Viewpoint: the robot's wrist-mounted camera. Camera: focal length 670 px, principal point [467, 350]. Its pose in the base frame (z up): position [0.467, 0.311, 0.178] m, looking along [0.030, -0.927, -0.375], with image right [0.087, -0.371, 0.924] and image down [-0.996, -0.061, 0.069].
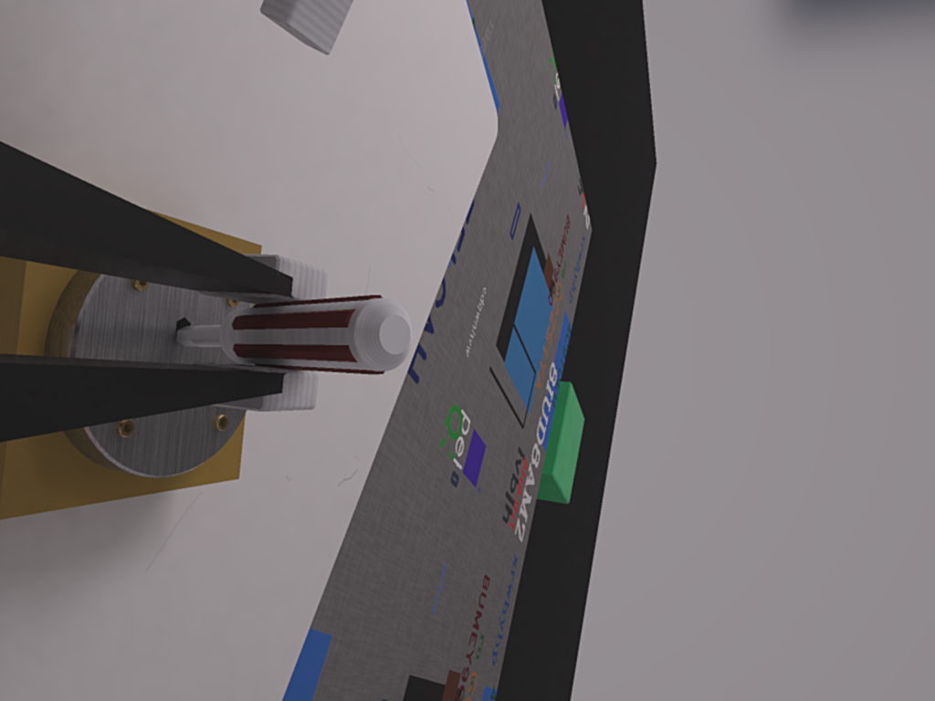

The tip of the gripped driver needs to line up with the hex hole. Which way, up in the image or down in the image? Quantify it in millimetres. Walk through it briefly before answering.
Leading end at [185, 336], hex hole at [183, 327]
Gap along the axis ≈ 1.0 mm
Pushed straight in, it lands at [182, 336]
Its miss has a component of 8.4 px down in the image
Scale that way ≈ 3.72 px/mm
Offset = 8.4 / 3.72 = 2.3 mm
Answer: 2.3 mm up

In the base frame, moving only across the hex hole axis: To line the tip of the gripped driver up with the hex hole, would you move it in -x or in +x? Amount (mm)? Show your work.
Move down in the image ≈ -2.2 mm, along [-1.00, -0.03, 0.00]
Move away from the camera ≈ 0.0 mm, along [0.03, -1.00, 0.00]
x: -2.2 × -1.0 + 0.0 × 0.03 = 2.2 mm
Answer: 2.2 mm +x

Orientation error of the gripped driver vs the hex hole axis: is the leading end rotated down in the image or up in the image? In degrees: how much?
2° down

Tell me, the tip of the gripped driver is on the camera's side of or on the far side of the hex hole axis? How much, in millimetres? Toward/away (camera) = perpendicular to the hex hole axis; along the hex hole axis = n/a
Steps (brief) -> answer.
Leading end at [185, 336], hex hole at [183, 327]
Gap along the axis ≈ 1.0 mm
Pushed straight in, it lands at [182, 336]
Its miss has a component of 0.1 px towards the camera
Scale that way ≈ 2.87 px/mm
Offset = 0.1 / 2.87 = 0.0 mm
Answer: 0.0 mm

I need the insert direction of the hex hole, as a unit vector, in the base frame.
[0.00, 0.00, -1.00]

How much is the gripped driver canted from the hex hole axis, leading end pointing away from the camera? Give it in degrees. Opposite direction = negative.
23

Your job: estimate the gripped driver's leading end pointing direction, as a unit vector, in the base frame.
[-0.03, -0.40, -0.92]
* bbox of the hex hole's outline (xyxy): [175, 317, 190, 337]
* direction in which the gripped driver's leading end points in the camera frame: [-0.70, -0.01, 0.71]
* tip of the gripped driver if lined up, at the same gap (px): [186, 327]
